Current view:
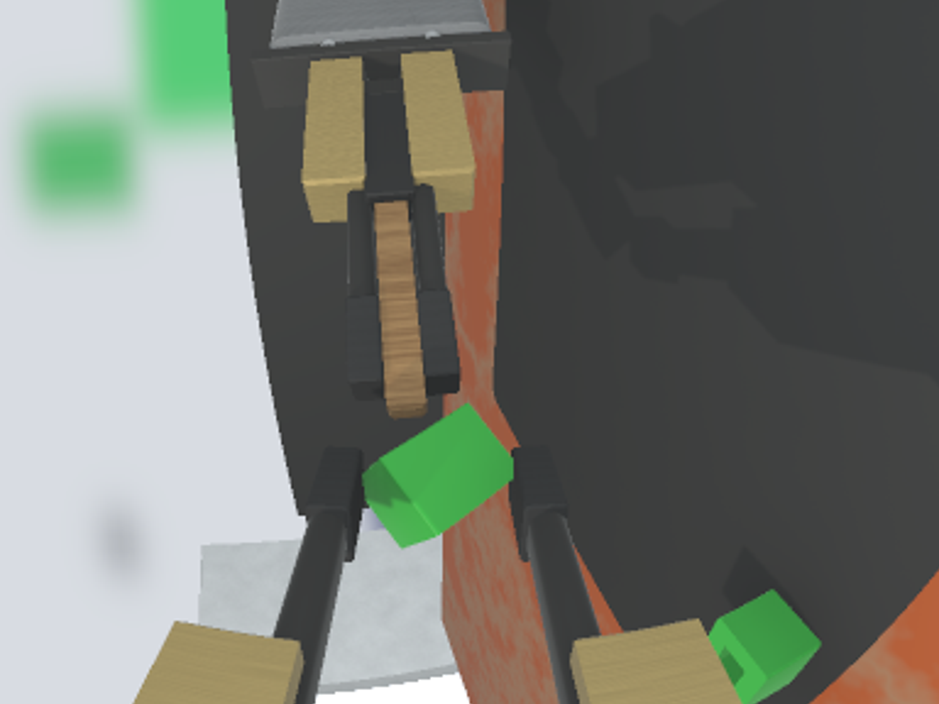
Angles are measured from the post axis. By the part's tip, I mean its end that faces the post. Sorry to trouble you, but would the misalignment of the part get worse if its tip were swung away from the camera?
No
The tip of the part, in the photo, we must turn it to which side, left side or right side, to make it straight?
right
